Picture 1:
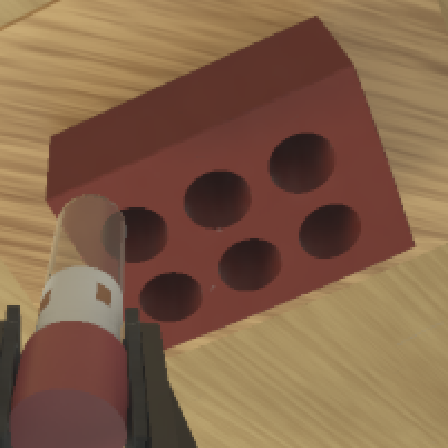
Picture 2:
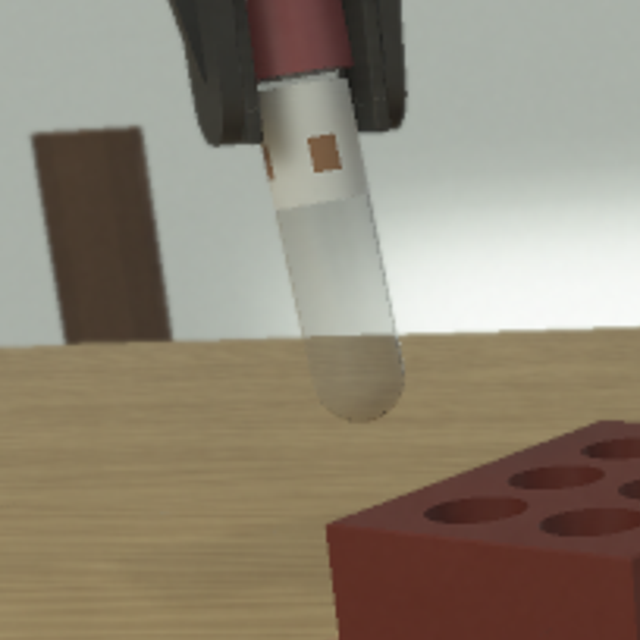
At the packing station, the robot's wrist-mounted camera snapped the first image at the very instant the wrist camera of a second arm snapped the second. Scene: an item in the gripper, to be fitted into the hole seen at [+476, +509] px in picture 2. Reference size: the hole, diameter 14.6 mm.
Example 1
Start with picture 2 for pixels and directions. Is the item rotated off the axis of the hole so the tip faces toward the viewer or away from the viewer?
Toward

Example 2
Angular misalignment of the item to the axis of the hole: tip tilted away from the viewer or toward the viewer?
Toward

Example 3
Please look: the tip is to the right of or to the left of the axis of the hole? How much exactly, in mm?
Left, 13.7 mm

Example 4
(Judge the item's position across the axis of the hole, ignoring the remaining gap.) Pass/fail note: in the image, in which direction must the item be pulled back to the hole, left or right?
Right

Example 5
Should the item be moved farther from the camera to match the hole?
No

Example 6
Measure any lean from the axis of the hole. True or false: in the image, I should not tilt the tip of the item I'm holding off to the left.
False

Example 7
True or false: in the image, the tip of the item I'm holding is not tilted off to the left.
True
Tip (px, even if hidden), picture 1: (92, 213)
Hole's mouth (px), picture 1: (134, 235)
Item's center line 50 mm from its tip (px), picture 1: (73, 378)
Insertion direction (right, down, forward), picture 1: [0.01, -0.50, 0.87]
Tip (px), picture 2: (367, 420)
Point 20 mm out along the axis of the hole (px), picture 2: (462, 366)
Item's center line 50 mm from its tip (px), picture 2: (291, 50)
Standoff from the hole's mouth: 12.0 mm
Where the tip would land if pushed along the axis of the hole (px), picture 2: (377, 503)
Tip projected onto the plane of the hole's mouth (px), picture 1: (92, 181)

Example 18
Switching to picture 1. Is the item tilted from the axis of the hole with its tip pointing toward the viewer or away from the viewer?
Away

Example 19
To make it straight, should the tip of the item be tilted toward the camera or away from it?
The tip should be tilted 5° toward the camera.
